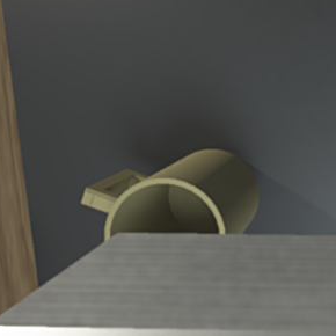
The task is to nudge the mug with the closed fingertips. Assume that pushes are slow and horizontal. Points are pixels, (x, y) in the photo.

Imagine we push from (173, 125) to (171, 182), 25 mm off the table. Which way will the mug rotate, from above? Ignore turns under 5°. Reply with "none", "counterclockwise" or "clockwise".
counterclockwise
